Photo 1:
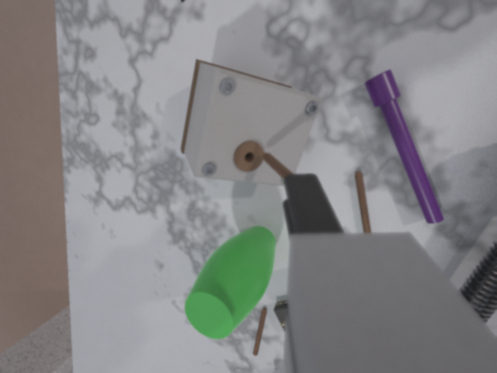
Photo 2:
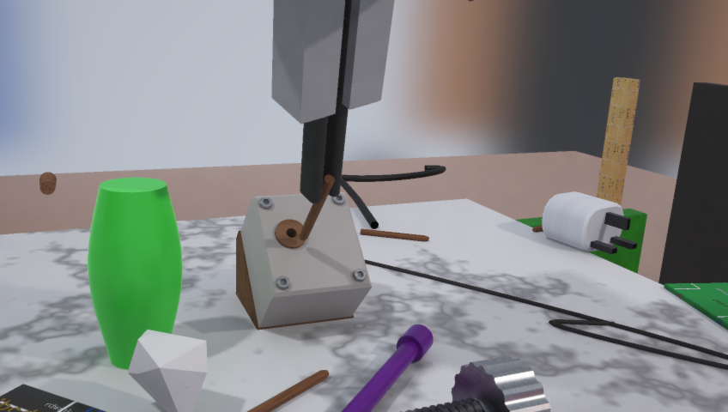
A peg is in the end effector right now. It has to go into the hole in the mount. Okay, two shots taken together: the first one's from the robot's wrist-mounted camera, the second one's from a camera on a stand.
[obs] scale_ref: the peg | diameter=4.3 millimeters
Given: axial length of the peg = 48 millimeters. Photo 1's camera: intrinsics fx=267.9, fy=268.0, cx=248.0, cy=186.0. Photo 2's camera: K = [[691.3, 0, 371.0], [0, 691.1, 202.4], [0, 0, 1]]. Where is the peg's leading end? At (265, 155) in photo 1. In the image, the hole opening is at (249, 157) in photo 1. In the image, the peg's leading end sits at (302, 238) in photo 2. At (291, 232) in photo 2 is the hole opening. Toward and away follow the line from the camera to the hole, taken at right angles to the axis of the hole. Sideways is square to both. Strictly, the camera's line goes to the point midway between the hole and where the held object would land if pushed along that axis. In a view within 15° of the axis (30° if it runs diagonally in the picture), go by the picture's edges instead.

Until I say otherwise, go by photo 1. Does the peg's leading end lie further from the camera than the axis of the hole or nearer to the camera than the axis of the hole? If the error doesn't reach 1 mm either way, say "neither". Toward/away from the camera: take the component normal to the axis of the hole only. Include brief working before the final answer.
Photo 1: tip at (265, 155), hole at (249, 157)
Photo 2: tip at (302, 238), hole at (291, 232)
Let g be the gap along the axis, d the offset away from photo 1's camera, and s the offset downward in photo 1
s ≈ -5.7 mm
In photo 1 it looks 4.3 mm out along the axis: 0.49 g + 0.87 d + 0.04 s = 4.3
In photo 2 it looks -0.3 mm out along the axis: 0.55 g - 0.84 d = -0.3
Solving: g = 4.0 mm, d = 3.0 mm
=> Further
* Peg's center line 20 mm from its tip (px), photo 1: (284, 173)
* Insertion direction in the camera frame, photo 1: [-0.34, -0.45, 0.83]
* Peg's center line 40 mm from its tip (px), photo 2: (324, 189)
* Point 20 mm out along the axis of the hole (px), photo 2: (301, 209)
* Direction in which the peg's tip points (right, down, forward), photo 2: [-0.31, 0.54, 0.78]
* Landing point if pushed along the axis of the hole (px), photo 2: (300, 242)
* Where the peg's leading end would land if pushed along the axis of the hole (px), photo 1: (261, 152)

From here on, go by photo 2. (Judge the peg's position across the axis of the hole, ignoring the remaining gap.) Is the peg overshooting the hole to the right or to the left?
right

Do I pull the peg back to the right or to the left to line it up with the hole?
left
